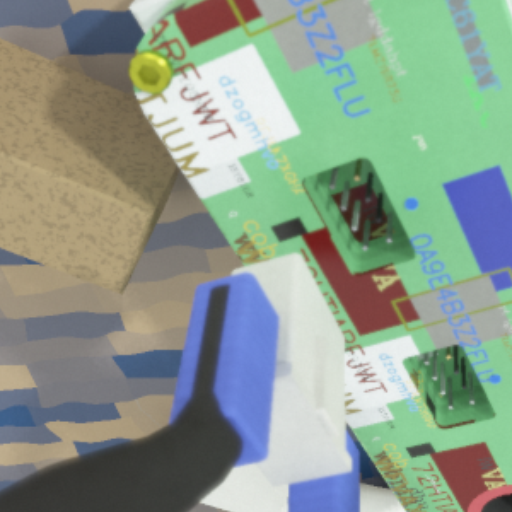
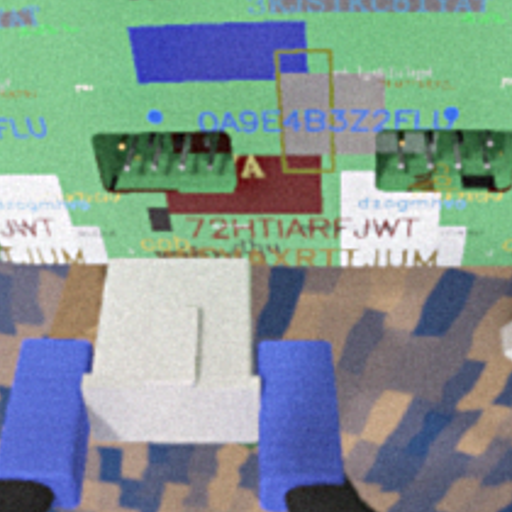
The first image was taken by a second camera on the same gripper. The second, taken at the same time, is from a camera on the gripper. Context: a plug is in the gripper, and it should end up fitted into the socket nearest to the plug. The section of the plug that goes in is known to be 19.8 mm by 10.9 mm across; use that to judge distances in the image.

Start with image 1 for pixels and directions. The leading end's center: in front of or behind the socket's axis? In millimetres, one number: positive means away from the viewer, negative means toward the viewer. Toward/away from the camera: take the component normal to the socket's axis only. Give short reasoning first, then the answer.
Image 1: leading end at (290, 306), socket at (360, 220)
Image 2: leading end at (180, 284), socket at (164, 163)
Let g be the gap along the axis, d the offset away from image 1's camera, and s the offset to the right in image 1
s ≈ -8.4 mm
In image 1 it looks 14.1 mm out along the axis: 0.57 g + 0.82 d + 0.05 s = 14.1
In image 2 it looks 6.4 mm across the axis (right is positive): 0.97 d + 0.24 s = 6.4
Solving: g = 13.0 mm, d = 8.7 mm
Final answer: +8.7
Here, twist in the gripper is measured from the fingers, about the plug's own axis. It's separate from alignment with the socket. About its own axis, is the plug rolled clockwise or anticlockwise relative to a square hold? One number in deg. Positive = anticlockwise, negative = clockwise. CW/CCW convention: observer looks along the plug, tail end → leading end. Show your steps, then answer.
Across its leading end, its midline runs from (256, 315) to (324, 297)
Square in the fingers, that would run from (256, 315) to (324, 297)
So it's rolled about 0°
Final answer: 0
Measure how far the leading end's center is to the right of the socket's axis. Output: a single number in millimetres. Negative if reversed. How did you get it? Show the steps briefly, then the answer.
Leading end at (290, 306), socket at (360, 220)
Gap along the axis ≈ 13.0 mm
Pushed straight in, it lands at (301, 254)
Its miss has a component of 52.7 px to the left
Scale that way ≈ 6.27 px/mm
Offset = 52.7 / 6.27 = 8.4 mm
Final answer: -8.4
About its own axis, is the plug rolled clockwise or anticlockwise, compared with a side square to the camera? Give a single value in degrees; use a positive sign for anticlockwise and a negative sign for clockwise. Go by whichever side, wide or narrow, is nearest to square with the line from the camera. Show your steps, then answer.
Across its leading end, its midline runs from (256, 315) to (324, 297)
Square to the camera, that would run from (253, 304) to (326, 308)
So it's rolled about 25° anticlockwise
Final answer: +25
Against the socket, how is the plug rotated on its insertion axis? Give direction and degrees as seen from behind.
Clockwise 5°
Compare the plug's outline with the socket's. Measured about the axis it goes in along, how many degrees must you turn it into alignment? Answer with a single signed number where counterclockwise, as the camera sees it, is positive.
+5 degrees
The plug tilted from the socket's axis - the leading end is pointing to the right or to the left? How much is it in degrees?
5° left
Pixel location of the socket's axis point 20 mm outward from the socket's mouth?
(350, 303)
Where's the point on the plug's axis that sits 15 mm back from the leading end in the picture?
(284, 385)
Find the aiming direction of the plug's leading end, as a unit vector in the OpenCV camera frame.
[0.00, -0.66, 0.75]
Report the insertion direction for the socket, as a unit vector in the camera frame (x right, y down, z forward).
[0.09, -0.60, 0.79]
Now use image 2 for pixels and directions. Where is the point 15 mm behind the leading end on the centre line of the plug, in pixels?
(175, 366)
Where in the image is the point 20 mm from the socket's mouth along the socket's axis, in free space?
(139, 263)
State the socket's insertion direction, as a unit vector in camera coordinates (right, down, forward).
[0.10, -0.70, 0.71]
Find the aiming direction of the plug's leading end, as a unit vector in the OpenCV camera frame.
[0.00, -0.66, 0.75]
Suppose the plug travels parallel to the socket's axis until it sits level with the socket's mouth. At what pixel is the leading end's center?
(192, 221)
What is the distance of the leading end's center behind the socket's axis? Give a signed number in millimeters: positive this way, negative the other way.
+10.5
